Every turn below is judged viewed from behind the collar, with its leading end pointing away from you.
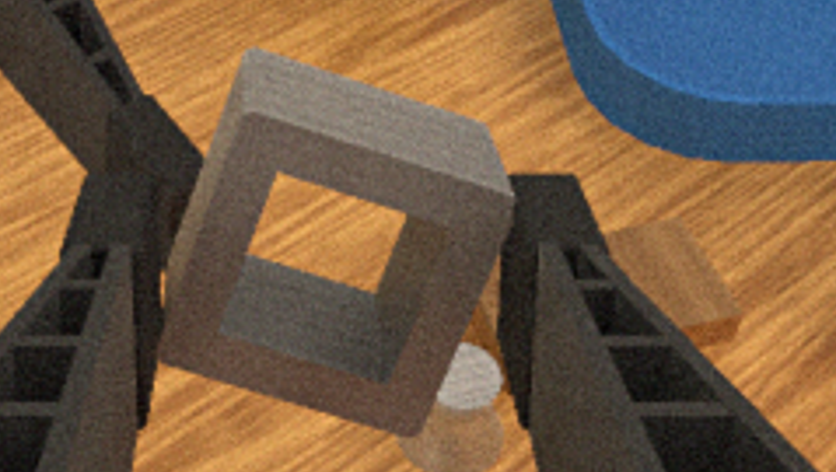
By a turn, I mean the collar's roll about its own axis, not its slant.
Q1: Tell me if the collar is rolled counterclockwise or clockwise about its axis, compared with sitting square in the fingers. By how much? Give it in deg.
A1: 20 deg clockwise

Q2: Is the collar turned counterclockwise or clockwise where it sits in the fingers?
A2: Clockwise
